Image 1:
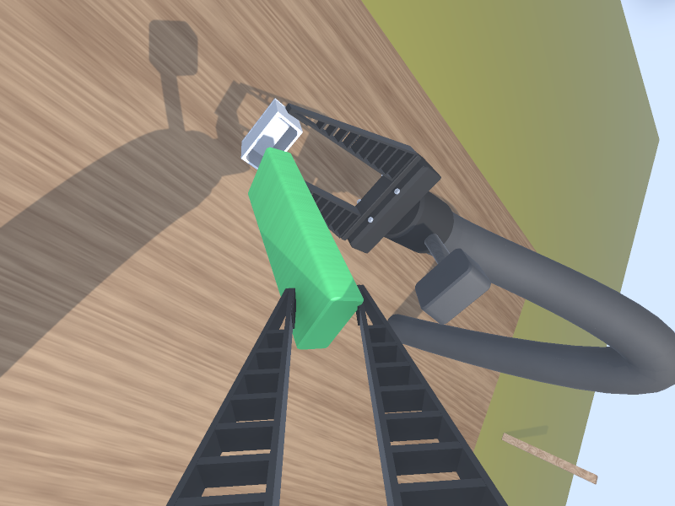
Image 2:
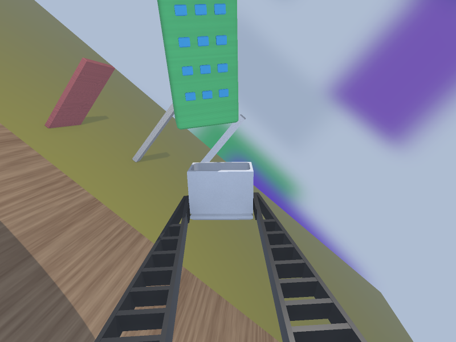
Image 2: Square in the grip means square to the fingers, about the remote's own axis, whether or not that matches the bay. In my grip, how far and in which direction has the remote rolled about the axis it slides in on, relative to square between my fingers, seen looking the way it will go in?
30° clockwise
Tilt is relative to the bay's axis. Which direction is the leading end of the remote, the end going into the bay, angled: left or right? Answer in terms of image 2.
right
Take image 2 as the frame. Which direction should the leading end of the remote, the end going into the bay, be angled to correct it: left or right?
left
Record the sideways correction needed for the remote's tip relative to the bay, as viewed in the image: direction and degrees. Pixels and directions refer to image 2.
Left, 2°
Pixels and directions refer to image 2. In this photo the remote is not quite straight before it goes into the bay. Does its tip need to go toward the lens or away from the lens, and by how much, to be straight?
Toward the lens, 14°
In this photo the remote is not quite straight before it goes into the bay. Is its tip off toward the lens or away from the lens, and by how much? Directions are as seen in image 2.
Away from the lens, 14°
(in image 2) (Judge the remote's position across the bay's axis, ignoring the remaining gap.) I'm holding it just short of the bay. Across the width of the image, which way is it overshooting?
To the left.
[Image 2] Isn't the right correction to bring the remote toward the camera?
No
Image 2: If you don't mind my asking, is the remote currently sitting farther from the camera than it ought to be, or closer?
closer
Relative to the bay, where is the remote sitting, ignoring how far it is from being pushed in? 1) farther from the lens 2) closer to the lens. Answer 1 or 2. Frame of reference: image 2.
2
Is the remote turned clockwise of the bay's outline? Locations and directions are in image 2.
No.
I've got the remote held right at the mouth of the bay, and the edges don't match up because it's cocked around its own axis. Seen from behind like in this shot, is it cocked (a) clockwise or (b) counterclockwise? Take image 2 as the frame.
b
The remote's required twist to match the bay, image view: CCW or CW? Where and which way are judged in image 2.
CW
